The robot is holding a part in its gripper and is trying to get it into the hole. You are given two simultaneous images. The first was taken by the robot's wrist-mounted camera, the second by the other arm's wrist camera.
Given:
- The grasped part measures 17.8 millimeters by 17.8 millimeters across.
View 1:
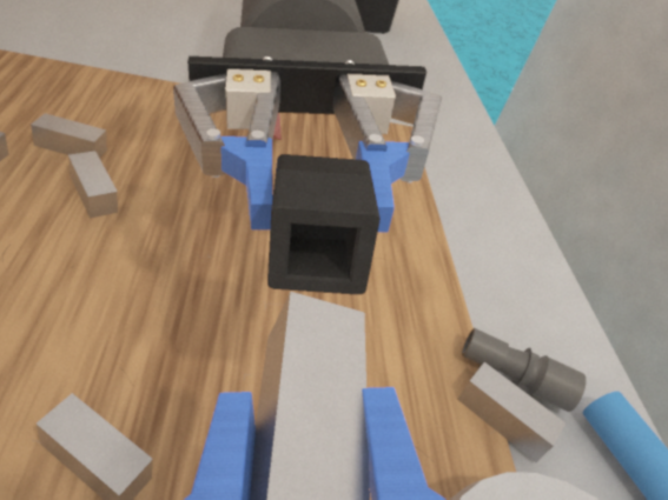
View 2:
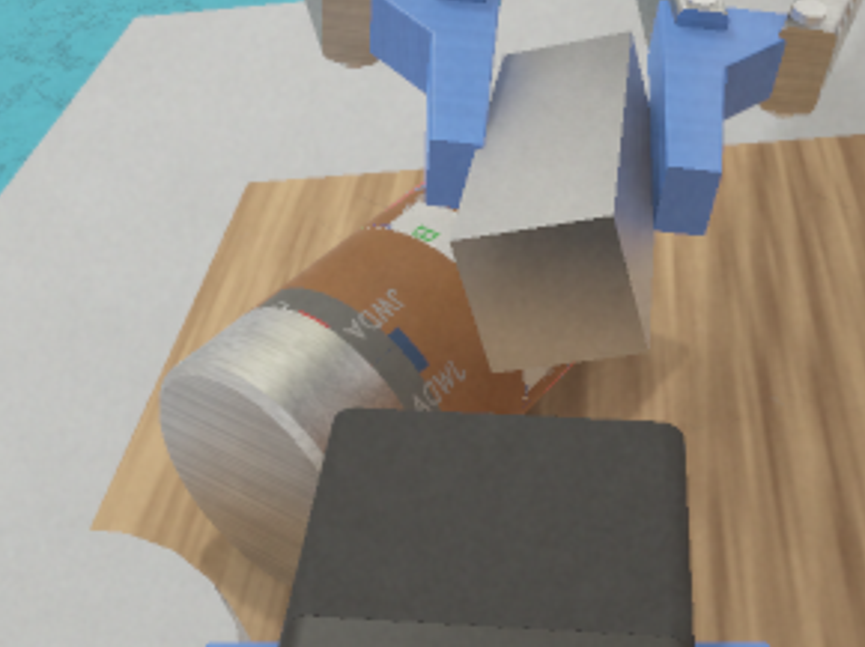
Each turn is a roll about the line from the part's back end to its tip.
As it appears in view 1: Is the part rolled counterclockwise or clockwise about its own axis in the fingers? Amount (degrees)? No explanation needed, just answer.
clockwise, 21.0°
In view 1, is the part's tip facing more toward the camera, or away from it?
away
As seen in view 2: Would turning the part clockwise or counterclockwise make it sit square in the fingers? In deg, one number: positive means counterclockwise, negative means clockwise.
-21.0
